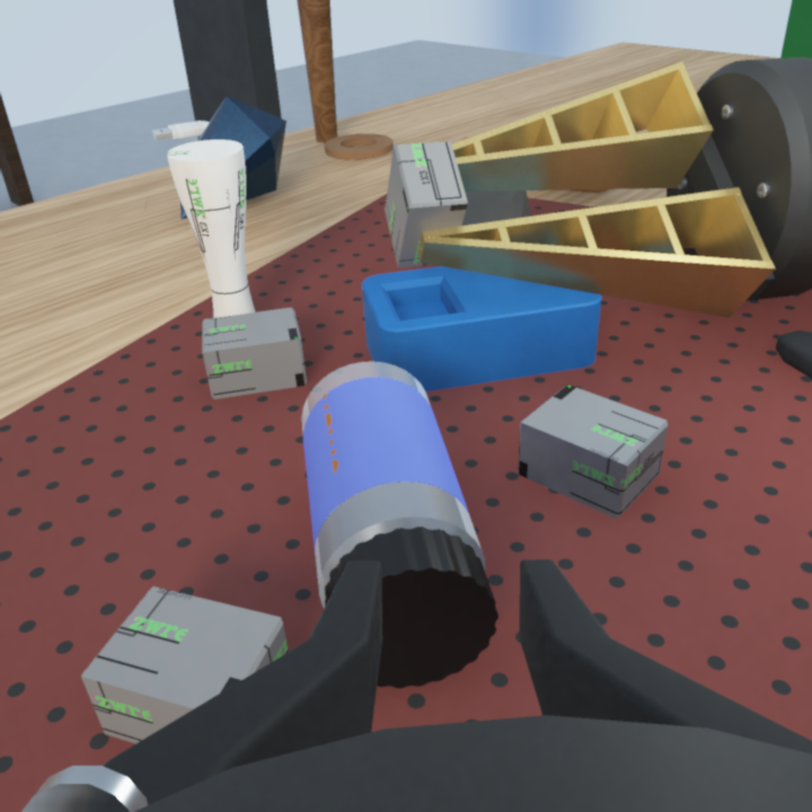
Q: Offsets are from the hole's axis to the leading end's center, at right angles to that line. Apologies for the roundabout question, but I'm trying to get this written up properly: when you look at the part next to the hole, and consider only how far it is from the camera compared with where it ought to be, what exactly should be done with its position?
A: Move it closer to the camera

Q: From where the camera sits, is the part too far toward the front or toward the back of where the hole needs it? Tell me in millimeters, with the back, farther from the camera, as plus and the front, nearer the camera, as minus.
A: +11.3 mm

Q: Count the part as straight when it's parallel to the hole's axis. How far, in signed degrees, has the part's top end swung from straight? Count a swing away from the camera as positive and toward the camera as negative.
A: -31.8°

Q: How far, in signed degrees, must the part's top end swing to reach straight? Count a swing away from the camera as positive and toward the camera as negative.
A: +31.8°

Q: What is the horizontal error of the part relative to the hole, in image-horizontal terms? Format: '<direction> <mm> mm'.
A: left 0.8 mm

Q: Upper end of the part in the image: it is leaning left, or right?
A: right

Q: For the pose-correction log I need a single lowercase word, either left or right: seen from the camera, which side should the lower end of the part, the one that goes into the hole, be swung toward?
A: right
